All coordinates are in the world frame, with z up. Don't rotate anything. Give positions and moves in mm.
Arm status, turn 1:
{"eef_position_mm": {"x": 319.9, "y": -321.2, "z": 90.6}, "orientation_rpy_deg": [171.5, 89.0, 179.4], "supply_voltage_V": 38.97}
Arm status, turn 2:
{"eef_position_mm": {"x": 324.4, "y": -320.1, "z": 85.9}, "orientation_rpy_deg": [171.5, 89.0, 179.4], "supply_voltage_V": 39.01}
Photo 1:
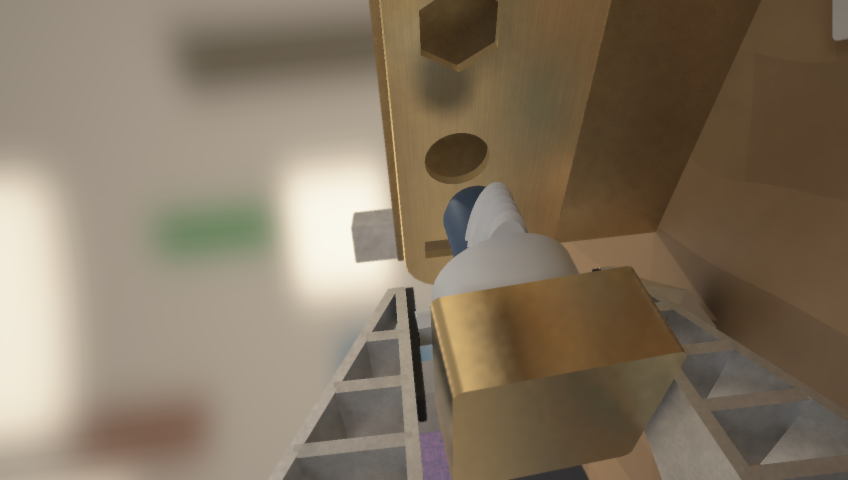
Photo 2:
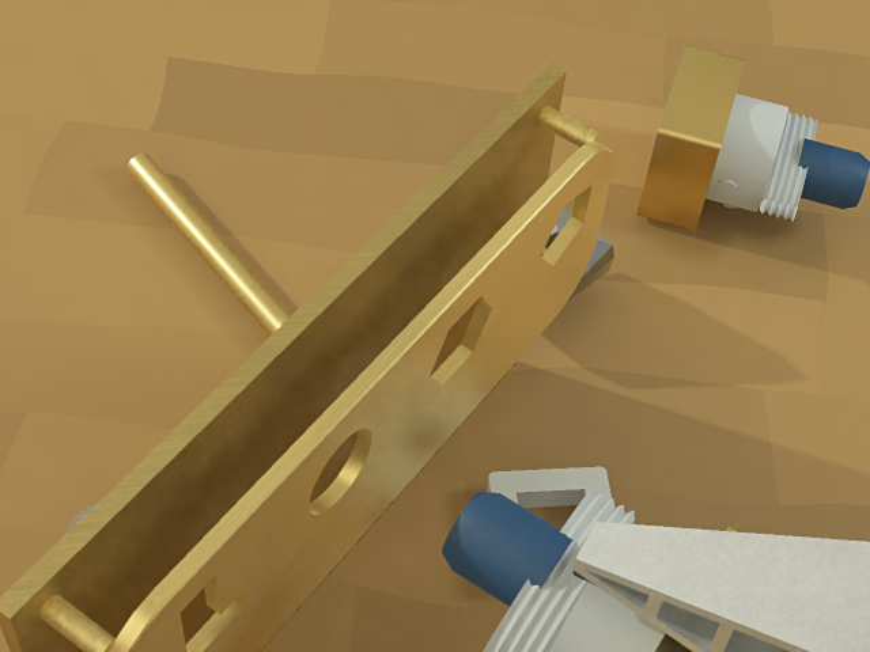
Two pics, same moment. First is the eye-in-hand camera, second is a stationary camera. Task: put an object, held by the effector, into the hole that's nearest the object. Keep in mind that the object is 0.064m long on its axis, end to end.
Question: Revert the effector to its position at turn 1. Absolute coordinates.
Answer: {"x": 319.9, "y": -321.2, "z": 90.6}

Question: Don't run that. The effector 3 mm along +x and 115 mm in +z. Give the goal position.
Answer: {"x": 327.4, "y": -320.1, "z": 200.9}
